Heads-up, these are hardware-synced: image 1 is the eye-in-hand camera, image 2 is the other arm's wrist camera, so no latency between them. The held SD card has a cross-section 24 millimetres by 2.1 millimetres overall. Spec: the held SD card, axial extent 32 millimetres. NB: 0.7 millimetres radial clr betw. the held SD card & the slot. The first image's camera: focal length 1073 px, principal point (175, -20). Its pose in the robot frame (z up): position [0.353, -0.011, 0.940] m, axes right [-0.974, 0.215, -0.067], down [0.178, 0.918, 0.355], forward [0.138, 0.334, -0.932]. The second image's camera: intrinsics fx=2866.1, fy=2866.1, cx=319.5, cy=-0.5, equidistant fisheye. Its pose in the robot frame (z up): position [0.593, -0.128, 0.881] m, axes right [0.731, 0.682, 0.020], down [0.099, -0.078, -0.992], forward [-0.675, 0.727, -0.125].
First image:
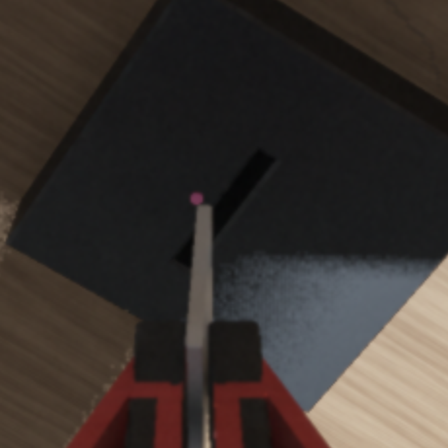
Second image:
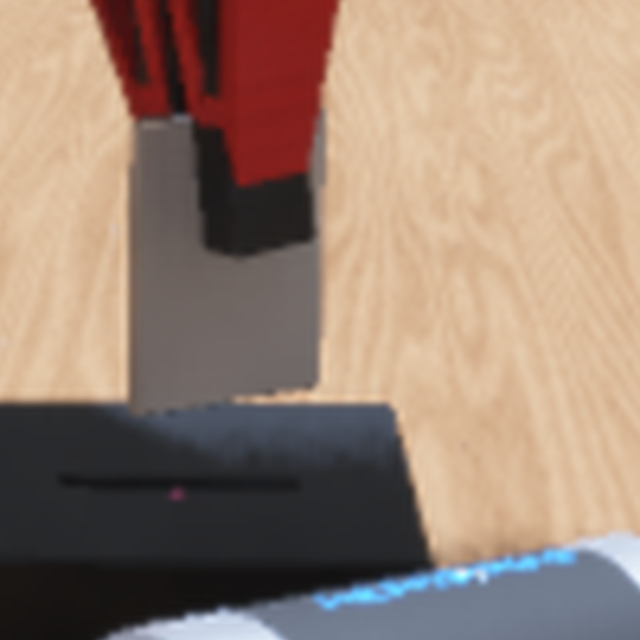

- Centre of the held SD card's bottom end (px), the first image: (205, 271)
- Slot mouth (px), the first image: (223, 213)
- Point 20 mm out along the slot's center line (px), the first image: (220, 289)
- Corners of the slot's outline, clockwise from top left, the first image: (258, 151), (276, 162), (190, 271), (173, 261)
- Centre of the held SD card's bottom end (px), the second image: (225, 400)
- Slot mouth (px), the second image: (177, 482)
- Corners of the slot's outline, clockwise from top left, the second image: (63, 476), (291, 479), (292, 488), (62, 485)
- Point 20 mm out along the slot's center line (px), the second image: (179, 307)
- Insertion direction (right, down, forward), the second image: [-0.02, 0.99, 0.12]
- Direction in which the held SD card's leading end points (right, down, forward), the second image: [-0.02, 0.99, 0.12]
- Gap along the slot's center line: 9.5 mm
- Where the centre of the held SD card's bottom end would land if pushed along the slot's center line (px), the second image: (224, 482)
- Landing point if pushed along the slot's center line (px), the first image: (207, 236)
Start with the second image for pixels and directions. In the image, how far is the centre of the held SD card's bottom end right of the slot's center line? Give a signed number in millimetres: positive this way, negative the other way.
5.2
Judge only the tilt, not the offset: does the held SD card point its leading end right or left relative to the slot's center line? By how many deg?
0°
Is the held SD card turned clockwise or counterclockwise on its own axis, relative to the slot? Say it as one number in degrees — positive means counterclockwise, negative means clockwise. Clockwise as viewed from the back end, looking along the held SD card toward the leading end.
33
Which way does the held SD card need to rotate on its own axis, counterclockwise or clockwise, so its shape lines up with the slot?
Clockwise
